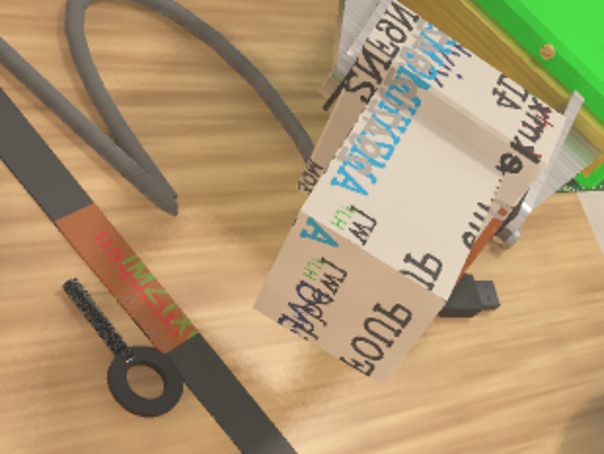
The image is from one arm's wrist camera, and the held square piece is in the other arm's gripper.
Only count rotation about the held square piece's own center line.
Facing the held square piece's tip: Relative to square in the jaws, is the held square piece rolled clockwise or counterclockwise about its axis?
Counterclockwise
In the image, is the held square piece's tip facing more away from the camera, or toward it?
Toward
